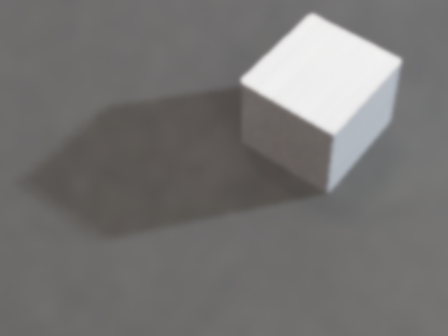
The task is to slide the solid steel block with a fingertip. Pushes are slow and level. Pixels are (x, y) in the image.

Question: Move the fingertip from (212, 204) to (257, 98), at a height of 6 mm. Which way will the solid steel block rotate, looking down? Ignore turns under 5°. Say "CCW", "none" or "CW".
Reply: CW
